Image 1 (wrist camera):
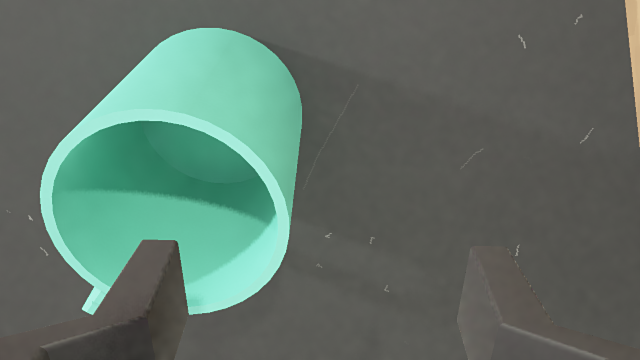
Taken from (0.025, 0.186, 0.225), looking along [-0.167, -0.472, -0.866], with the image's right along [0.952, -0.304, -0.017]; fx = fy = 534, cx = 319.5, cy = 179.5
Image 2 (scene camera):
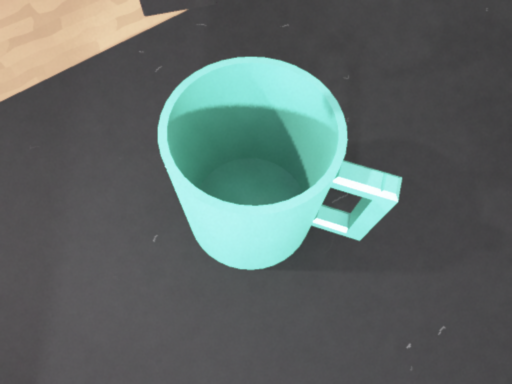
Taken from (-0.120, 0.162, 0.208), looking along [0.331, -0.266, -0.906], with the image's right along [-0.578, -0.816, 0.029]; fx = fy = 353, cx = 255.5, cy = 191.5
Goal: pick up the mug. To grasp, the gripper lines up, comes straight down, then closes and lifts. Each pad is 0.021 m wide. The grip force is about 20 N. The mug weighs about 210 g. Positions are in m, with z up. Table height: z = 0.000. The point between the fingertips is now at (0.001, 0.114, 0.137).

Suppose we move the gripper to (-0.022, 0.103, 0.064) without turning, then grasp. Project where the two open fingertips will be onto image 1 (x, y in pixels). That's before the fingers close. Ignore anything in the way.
(188, 178) and (360, 181)

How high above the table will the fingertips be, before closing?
0.064 m

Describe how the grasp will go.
It's held firmly, and lifts cleanly.

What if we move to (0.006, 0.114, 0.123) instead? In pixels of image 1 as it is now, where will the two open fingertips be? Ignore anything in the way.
(217, 235) and (470, 240)

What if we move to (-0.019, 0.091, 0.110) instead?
(176, 290) and (387, 294)

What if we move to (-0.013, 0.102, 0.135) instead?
(152, 325) and (410, 330)
